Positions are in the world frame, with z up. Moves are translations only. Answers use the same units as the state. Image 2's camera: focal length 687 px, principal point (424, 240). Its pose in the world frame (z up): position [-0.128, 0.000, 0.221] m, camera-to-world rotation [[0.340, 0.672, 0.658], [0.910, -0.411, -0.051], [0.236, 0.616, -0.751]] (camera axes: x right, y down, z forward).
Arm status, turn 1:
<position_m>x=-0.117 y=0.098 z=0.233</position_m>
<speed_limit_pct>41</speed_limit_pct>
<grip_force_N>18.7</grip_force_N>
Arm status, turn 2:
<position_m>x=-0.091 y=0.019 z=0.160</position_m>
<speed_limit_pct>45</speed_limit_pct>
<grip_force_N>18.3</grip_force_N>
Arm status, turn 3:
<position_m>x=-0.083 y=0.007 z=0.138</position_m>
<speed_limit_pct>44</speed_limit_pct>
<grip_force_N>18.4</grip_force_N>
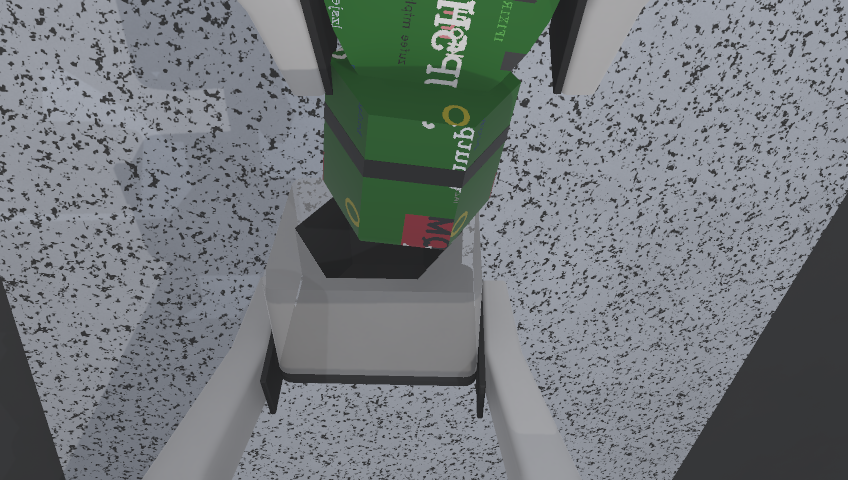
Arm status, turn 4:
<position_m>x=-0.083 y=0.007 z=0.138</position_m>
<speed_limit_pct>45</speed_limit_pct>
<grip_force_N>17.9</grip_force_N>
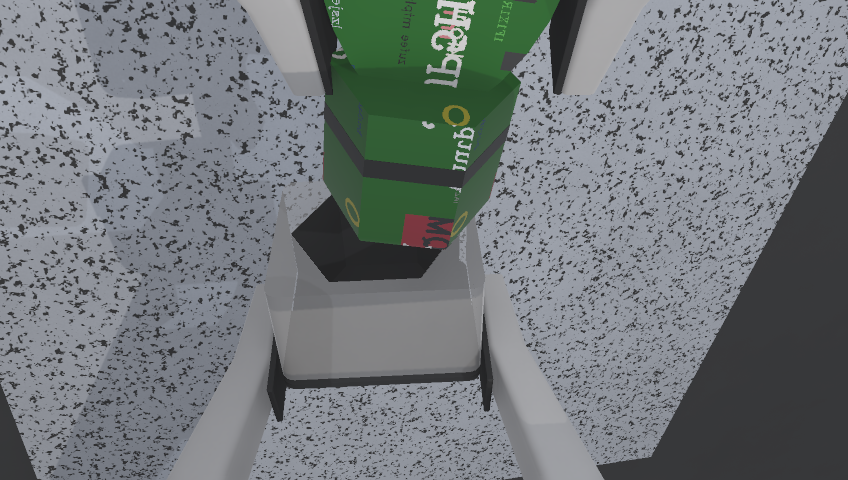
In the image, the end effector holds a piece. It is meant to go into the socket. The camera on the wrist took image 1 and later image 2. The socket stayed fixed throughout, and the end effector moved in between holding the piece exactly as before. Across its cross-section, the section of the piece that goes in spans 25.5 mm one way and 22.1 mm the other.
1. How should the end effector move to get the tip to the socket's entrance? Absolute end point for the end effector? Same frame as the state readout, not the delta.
x=-0.072 y=-0.001 z=0.129
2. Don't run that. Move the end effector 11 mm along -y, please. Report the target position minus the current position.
x=0.000 y=-0.011 z=0.000
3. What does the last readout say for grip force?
17.9 N
